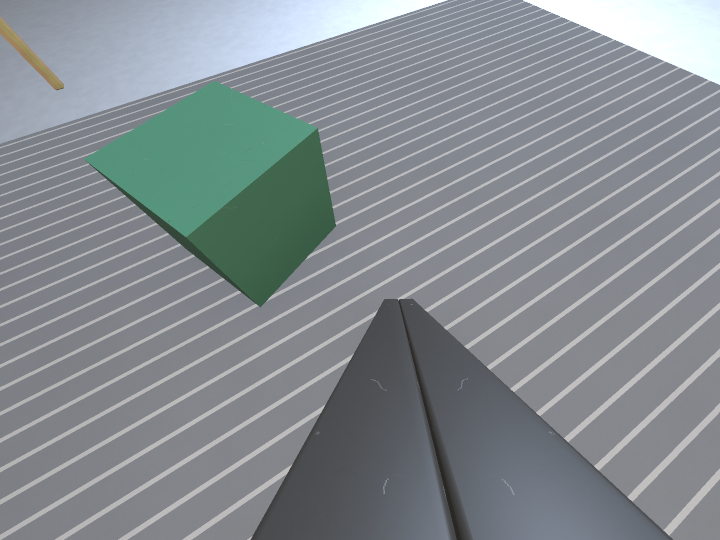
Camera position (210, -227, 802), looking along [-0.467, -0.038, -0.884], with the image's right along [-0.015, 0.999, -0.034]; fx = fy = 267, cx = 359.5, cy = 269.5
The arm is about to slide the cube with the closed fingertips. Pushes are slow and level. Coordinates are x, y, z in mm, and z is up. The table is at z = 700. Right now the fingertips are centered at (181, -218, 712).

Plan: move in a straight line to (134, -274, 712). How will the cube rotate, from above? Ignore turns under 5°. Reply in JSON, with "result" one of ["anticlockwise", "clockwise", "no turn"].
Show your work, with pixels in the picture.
The push goes from (397, 316) to (260, 212).
In the picture, it goes mostly left.
The center of mass is at (238, 200). Projected to the push's height, it's at (251, 221).
The push's line passes above the center of mass.
Pushing left, above the center of mass, turns it counterclockwise.
Answer: {"result": "anticlockwise"}
